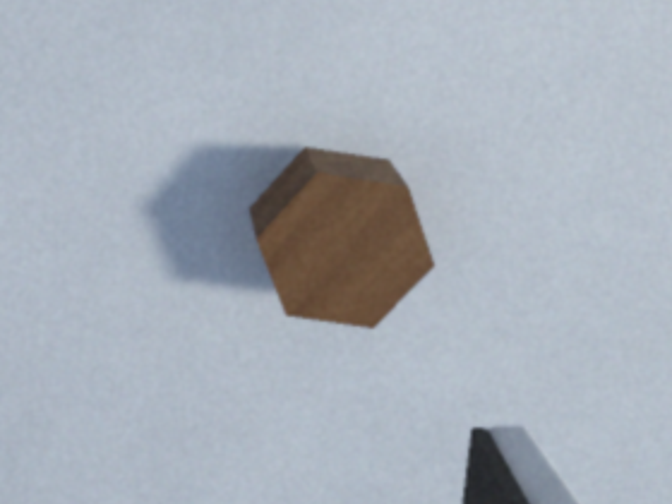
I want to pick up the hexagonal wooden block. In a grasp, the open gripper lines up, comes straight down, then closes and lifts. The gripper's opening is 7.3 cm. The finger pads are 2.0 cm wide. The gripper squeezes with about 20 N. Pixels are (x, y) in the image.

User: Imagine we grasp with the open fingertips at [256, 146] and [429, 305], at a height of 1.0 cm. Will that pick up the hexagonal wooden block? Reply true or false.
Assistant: true
